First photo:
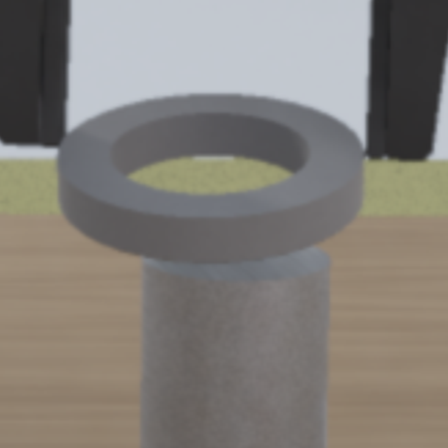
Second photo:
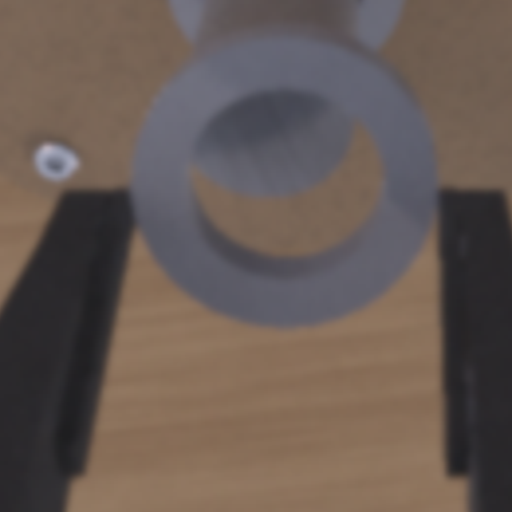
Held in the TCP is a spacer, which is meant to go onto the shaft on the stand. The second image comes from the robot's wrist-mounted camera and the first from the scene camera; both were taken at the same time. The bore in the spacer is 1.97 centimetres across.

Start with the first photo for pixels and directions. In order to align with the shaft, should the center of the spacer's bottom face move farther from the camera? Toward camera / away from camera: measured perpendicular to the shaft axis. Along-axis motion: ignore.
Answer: no
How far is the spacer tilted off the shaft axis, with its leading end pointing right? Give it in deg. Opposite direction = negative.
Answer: +1
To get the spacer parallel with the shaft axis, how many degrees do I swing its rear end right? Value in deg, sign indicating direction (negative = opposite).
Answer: +1
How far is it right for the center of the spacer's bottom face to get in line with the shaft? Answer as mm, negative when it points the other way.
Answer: +2.6
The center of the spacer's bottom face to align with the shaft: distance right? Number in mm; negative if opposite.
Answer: +2.6
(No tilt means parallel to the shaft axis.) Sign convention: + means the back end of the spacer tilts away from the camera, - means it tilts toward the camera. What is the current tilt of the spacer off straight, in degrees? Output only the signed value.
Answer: -12
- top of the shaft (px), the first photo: (235, 256)
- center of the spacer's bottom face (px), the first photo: (210, 196)
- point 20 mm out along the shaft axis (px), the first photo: (238, 57)
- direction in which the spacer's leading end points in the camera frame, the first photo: [0.05, 0.92, 0.38]
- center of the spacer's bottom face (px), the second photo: (287, 165)
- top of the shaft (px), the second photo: (265, 123)
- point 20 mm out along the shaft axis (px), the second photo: (247, 245)
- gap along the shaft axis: 5.7 mm
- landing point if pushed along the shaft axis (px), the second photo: (291, 133)
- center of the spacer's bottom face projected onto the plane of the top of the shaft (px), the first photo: (209, 252)
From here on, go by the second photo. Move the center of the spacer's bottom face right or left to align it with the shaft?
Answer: left
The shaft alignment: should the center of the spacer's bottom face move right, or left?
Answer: left
